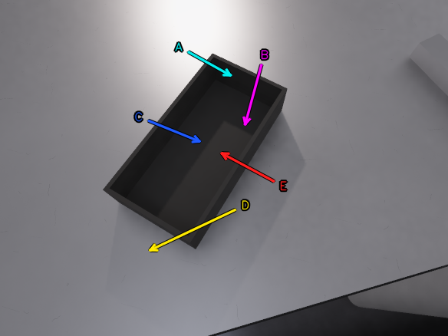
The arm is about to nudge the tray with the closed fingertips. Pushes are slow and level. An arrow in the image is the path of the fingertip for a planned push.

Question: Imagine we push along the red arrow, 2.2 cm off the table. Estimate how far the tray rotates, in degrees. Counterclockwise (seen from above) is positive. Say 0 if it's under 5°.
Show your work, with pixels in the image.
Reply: The push goes from (273, 181) to (221, 153).
In the image, it goes mostly left.
The center of mass is at (205, 147). Projected to the push's height, it's at (204, 143).
The push's line passes through the center of mass.
Pushing left, through the center of mass, slides it with almost no turn.
Answer: 0
